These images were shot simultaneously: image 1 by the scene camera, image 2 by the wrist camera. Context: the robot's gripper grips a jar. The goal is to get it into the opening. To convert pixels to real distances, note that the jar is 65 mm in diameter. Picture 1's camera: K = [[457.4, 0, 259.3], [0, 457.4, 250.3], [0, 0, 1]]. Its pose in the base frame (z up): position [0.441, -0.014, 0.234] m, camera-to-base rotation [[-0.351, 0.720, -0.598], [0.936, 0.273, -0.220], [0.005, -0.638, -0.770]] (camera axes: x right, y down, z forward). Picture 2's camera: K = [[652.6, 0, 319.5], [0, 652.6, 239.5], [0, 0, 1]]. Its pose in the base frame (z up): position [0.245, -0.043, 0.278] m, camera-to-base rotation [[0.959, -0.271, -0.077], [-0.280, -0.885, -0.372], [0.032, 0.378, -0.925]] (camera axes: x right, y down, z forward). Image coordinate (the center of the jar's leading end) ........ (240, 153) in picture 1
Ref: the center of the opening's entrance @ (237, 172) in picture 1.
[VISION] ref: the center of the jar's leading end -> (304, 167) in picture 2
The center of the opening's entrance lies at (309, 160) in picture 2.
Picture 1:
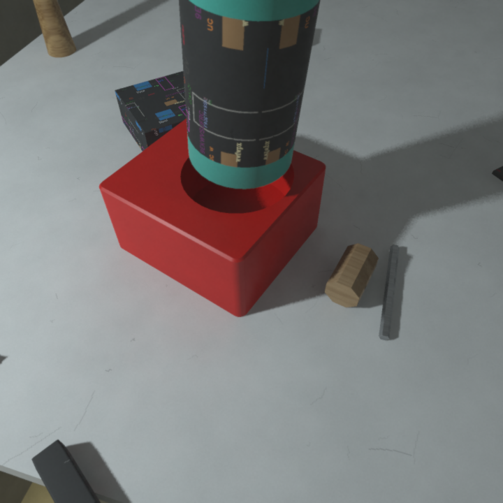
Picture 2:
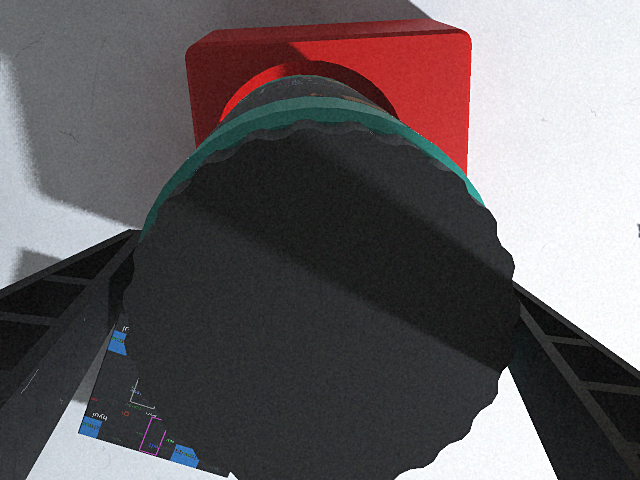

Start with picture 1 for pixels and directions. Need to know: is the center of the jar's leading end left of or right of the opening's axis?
Right

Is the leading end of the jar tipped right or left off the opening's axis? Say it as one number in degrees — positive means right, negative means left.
-4

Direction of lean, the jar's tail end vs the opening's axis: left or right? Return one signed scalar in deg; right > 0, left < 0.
4

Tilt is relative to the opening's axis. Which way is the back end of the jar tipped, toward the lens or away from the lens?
Toward the lens

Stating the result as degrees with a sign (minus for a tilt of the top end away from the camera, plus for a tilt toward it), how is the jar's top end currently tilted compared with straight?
+4°
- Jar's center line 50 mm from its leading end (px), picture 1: (244, 83)
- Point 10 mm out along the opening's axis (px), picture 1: (237, 160)
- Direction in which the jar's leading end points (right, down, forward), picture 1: [-0.08, 0.58, 0.81]
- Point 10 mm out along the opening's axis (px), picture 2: (310, 167)
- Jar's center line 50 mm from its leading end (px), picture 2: (308, 198)
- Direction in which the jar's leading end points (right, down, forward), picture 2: [-0.04, -0.29, 0.96]
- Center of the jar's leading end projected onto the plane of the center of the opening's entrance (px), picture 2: (304, 156)
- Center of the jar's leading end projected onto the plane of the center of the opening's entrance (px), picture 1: (241, 172)
